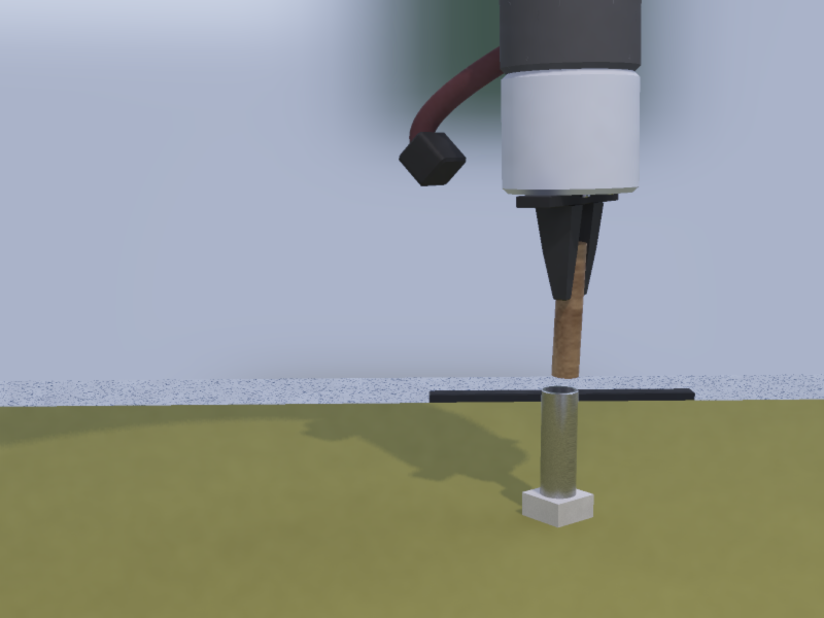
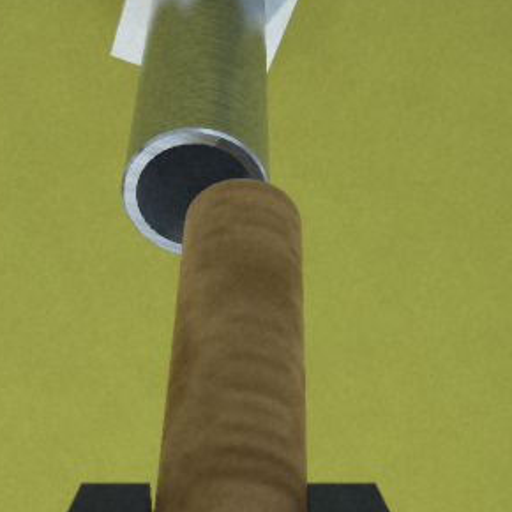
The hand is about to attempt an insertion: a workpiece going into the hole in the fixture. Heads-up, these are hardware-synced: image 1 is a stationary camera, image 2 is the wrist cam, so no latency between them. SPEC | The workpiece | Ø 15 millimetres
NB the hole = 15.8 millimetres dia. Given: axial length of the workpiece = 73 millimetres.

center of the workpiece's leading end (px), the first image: [565, 375]
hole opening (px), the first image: [559, 389]
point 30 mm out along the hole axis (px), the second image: [185, 348]
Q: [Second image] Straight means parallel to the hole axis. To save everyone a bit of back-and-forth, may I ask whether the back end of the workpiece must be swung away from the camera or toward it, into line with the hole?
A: Toward
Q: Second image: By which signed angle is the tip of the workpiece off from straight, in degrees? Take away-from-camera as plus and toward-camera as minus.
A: -3°
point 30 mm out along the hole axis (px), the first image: [560, 334]
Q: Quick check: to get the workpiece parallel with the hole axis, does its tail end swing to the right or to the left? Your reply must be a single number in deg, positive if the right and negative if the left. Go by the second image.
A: 1
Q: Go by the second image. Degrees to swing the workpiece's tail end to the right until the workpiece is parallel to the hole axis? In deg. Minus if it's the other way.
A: 1
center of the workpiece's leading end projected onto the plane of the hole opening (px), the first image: [564, 387]
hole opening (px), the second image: [195, 197]
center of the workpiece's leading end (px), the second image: [243, 227]
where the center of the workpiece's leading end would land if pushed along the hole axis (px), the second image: [243, 198]
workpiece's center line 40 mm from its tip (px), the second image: [232, 474]
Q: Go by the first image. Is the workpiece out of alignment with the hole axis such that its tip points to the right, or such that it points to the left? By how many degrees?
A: left, 2°
